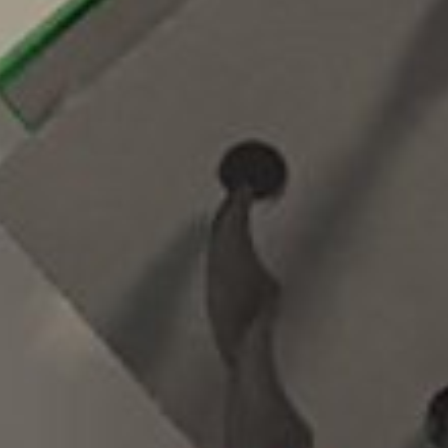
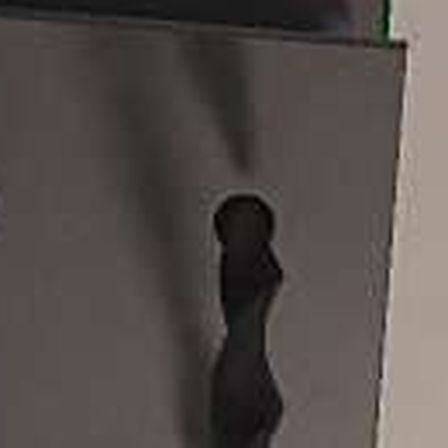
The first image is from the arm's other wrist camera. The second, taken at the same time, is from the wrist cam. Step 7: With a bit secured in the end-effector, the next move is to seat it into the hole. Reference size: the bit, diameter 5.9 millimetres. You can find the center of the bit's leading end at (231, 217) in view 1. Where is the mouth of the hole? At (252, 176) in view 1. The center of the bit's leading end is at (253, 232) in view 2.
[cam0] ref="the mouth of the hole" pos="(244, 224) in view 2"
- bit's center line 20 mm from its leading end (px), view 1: (261, 392)
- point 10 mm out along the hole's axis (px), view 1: (253, 251)
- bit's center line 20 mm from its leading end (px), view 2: (247, 401)
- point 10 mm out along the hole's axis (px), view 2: (248, 289)
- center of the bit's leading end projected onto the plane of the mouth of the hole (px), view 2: (251, 206)
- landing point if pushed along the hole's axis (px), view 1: (231, 186)

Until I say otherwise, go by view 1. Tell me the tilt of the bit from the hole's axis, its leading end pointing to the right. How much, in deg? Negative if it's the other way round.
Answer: -6

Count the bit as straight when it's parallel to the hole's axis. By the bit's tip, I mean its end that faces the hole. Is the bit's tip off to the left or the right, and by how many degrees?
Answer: The left, 6°

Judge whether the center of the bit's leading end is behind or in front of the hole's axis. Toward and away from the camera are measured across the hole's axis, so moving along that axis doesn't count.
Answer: behind

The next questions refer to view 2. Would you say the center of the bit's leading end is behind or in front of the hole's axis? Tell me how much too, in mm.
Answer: in front, 1.7 mm
